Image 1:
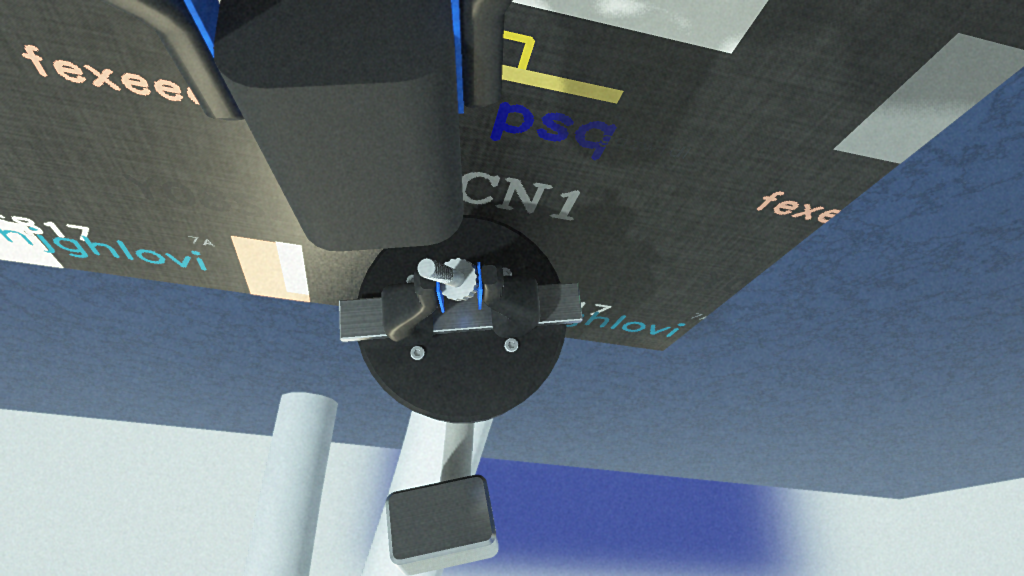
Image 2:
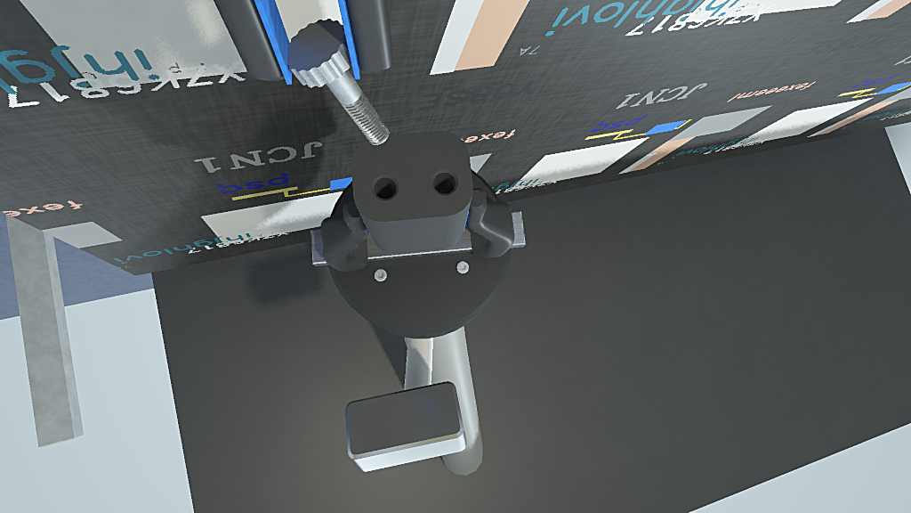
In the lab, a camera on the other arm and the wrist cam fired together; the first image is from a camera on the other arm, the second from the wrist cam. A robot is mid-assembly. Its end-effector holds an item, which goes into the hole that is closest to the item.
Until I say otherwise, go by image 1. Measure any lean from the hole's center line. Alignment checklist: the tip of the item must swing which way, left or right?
right
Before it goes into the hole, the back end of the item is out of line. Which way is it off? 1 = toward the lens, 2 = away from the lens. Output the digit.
2
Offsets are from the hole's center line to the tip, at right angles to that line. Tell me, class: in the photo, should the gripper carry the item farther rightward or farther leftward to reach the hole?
It should carry it farther rightward.
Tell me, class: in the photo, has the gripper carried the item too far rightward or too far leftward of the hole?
It has carried it too far leftward.
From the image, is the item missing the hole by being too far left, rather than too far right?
Yes
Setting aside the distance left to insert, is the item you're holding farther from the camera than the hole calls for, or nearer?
Farther
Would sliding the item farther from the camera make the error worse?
Yes
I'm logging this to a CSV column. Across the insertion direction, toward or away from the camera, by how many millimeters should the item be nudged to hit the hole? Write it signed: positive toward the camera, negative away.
2
